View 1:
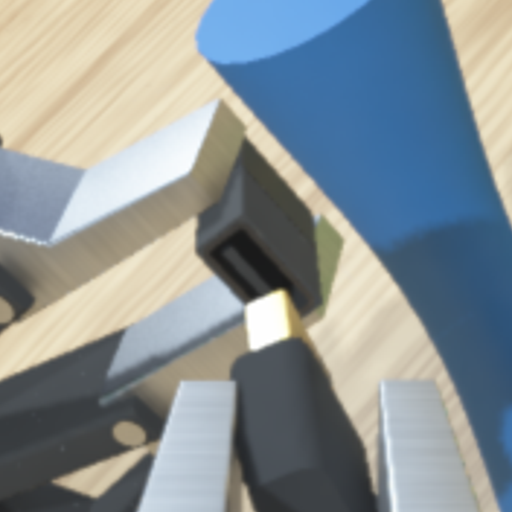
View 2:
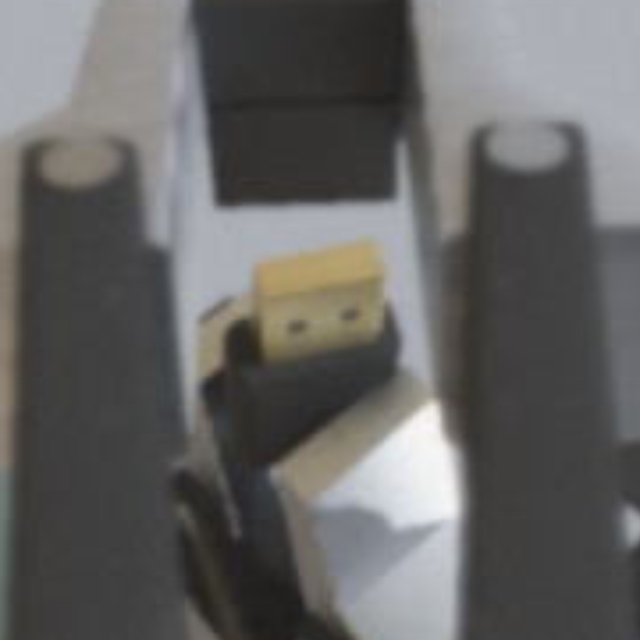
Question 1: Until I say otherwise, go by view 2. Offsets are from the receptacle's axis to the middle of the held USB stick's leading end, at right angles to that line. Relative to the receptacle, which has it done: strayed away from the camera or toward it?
away

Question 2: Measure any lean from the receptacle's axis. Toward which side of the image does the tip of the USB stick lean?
Right

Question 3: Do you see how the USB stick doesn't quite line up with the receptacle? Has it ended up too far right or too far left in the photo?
It's ended up too far right.

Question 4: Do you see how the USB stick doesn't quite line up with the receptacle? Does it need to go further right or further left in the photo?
It needs to go further left.
